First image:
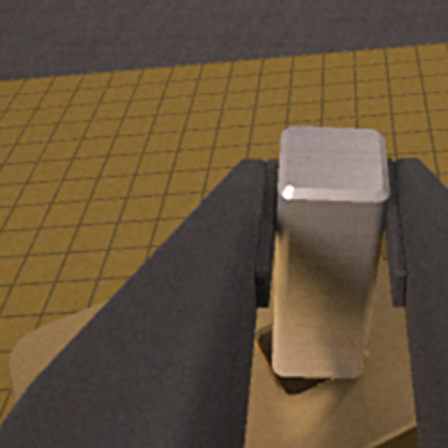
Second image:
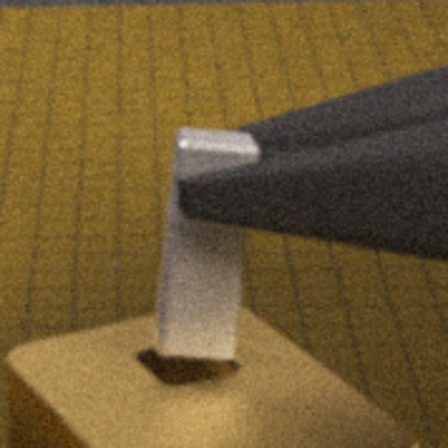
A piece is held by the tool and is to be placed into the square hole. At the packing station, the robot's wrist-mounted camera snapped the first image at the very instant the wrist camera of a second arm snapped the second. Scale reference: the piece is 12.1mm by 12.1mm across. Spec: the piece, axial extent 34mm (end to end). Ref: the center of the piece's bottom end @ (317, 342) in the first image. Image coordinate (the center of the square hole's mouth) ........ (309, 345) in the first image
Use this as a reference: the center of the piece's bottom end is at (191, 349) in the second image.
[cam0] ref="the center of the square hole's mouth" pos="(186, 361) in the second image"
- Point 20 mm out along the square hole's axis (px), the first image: (291, 236)
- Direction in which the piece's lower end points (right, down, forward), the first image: [-0.06, 0.77, 0.64]
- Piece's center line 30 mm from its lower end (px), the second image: (214, 162)
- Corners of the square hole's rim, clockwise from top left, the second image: (133, 354), (201, 338), (241, 369), (170, 386)
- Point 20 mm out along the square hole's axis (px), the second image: (188, 244)
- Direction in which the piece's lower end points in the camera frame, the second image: [-0.07, 0.95, 0.29]
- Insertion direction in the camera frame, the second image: [0.05, 0.90, 0.44]
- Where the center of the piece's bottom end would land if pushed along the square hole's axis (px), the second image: (191, 358)
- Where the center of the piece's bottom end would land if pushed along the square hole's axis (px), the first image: (318, 350)
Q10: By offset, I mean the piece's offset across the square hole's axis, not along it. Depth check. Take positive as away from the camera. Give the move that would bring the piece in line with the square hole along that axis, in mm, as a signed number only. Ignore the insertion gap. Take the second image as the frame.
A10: -1
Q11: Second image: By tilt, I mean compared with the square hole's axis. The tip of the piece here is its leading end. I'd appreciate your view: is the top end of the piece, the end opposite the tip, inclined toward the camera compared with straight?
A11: No
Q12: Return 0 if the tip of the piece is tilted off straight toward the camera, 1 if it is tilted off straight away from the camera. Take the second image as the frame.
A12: 0
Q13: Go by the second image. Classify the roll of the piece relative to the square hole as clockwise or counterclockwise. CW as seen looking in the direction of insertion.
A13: Clockwise
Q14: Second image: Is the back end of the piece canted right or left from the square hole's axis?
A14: Right
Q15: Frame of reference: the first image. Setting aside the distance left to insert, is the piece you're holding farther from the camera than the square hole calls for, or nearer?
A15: Nearer
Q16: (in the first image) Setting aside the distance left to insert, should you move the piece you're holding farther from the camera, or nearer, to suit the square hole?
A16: Farther
